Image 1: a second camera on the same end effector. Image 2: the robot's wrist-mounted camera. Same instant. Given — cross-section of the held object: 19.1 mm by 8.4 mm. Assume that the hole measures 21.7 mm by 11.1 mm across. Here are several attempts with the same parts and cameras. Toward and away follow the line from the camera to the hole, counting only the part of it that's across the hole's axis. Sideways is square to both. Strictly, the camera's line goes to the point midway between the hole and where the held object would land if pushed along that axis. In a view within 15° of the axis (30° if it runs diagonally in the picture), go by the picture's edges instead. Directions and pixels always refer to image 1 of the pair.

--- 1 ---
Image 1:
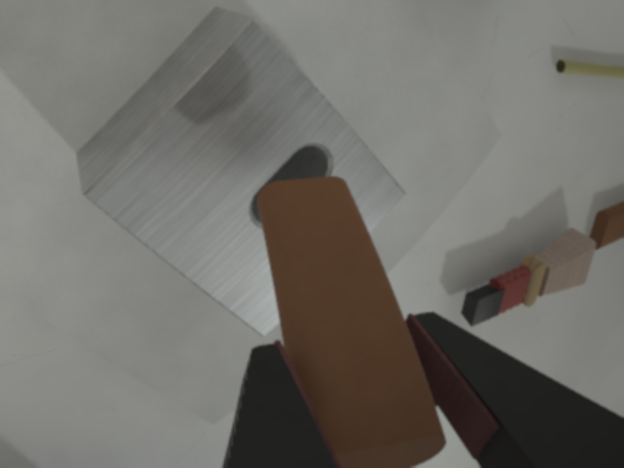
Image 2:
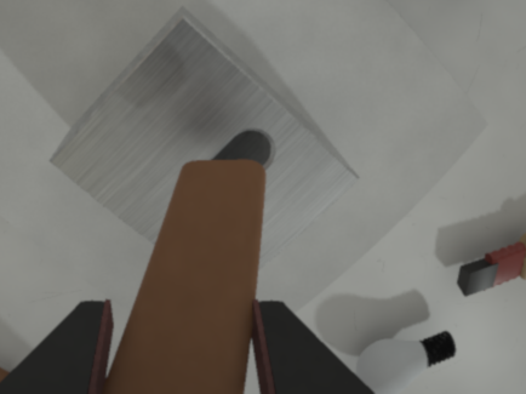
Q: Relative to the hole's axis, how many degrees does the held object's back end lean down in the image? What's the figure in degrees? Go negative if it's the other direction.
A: 16
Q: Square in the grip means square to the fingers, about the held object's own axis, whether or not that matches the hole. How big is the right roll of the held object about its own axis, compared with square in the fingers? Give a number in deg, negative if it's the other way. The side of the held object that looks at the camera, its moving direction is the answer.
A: -8
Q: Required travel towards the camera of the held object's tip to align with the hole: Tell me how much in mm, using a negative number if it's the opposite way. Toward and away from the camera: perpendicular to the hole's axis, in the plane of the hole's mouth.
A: -6.2
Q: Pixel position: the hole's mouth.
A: (292, 187)

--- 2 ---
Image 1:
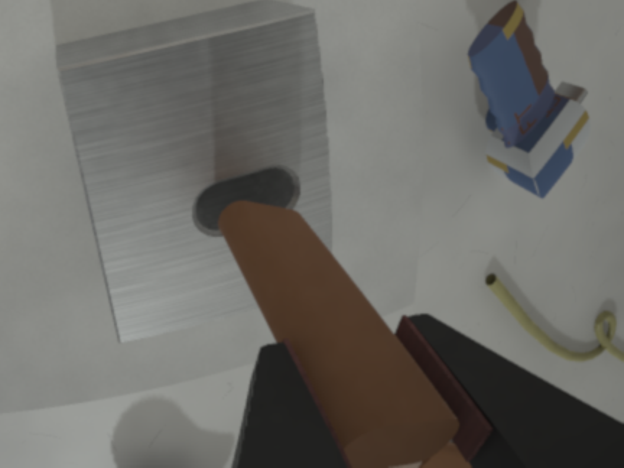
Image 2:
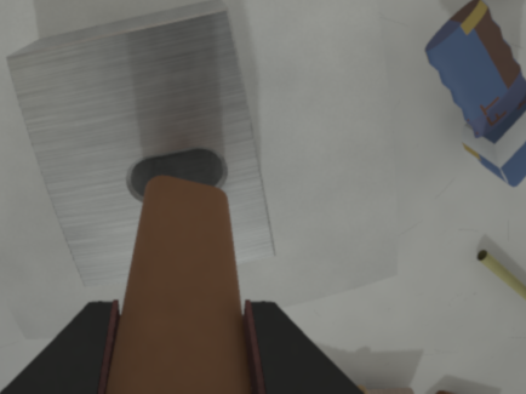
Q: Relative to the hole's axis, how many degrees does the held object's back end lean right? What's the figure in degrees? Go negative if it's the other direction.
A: -2
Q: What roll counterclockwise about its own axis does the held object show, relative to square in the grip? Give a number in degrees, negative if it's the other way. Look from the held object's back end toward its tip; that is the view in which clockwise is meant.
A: -15
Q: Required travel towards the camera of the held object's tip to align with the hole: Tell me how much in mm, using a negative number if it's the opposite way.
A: 4.2
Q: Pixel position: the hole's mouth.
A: (247, 201)

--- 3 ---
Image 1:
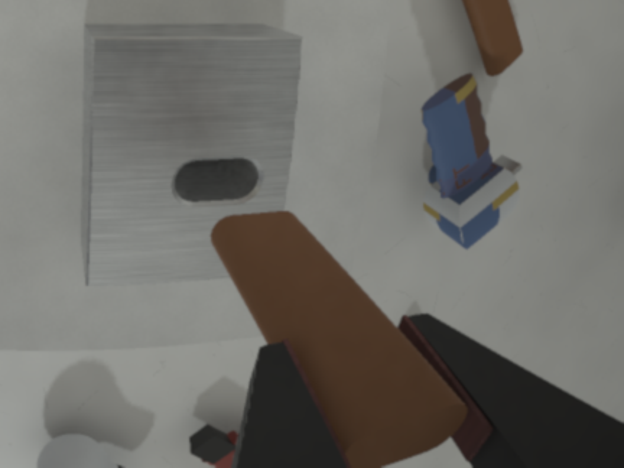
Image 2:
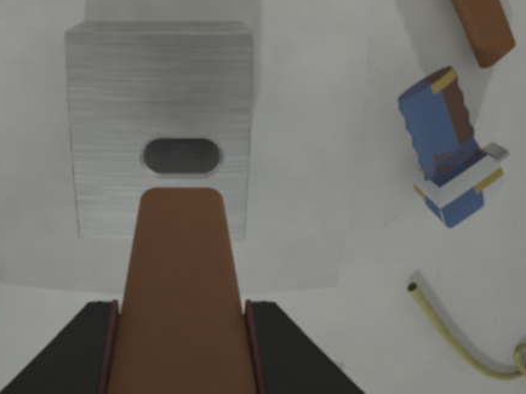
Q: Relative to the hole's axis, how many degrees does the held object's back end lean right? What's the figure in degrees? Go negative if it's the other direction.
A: 0
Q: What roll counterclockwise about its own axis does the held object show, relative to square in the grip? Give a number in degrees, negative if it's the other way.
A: 0
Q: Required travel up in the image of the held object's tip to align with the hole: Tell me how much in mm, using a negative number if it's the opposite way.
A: 0.0
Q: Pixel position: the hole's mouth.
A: (218, 181)

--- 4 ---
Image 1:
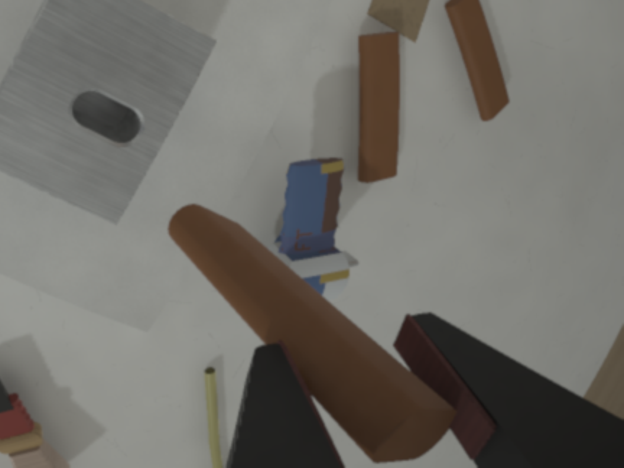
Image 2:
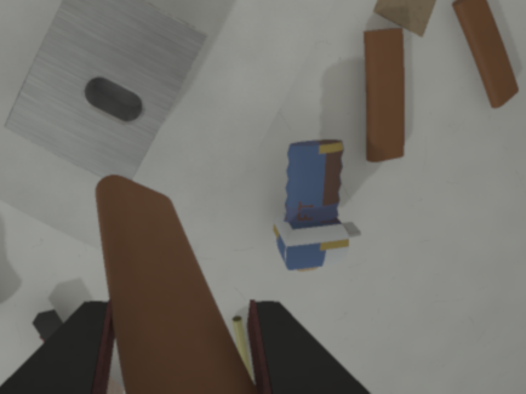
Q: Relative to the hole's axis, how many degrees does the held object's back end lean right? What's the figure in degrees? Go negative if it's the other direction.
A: 11
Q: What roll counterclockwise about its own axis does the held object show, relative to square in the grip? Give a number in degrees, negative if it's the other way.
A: -32
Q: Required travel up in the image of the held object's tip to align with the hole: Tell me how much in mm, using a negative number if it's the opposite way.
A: 10.1
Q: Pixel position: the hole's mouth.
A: (107, 118)
